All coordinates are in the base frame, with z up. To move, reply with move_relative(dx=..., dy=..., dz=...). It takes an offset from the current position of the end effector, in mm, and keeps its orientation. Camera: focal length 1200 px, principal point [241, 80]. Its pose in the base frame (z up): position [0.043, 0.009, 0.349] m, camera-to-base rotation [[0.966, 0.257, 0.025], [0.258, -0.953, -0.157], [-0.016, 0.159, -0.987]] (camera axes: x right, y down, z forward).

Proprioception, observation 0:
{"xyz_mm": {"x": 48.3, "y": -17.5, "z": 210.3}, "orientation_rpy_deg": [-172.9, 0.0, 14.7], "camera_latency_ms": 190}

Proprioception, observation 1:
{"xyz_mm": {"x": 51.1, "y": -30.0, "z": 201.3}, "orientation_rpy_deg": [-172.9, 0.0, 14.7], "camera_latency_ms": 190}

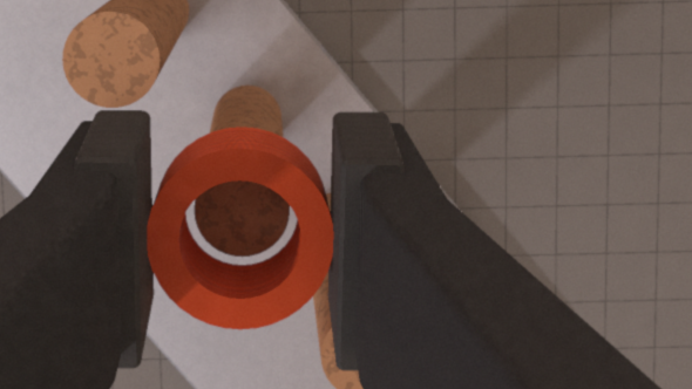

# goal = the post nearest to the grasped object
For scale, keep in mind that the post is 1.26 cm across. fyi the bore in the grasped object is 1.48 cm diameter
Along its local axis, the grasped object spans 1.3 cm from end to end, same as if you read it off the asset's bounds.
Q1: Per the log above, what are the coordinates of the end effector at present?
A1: {"x": 51.1, "y": -30.0, "z": 201.3}
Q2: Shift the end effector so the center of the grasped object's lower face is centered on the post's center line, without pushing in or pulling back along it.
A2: move_relative(dx=0.0, dy=0.0, dz=0.0)
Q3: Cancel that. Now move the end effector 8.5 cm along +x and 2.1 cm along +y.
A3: move_relative(dx=85.0, dy=21.0, dz=0.0)
